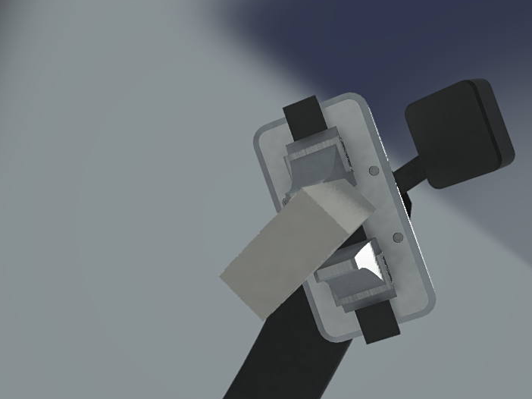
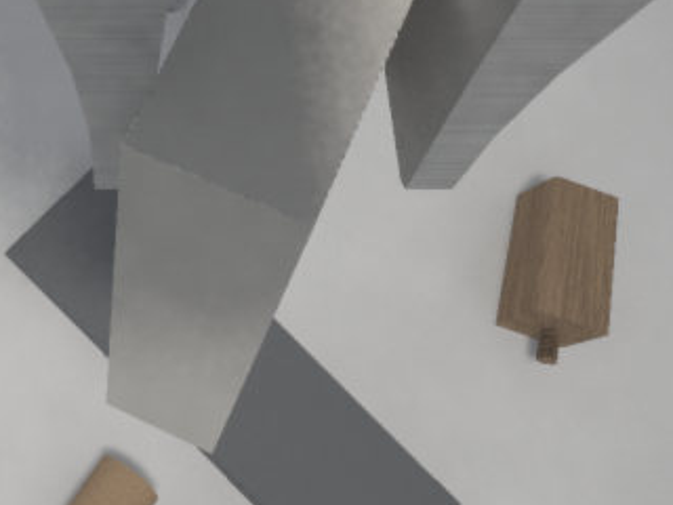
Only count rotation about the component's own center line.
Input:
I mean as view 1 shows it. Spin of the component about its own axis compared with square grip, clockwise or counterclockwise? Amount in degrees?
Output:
counterclockwise, 26°
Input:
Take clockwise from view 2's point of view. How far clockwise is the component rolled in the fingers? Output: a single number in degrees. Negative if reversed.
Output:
26
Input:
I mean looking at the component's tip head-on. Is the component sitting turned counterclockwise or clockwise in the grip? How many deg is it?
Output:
counterclockwise, 26°
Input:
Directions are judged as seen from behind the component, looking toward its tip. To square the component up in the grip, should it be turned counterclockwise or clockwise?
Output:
counterclockwise
